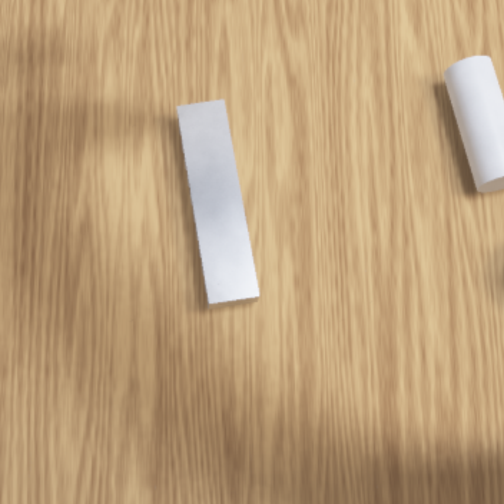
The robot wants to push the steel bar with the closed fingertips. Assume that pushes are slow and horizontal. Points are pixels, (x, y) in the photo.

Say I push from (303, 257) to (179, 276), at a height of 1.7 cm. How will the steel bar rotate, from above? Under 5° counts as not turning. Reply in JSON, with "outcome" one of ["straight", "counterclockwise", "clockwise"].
{"outcome": "clockwise"}
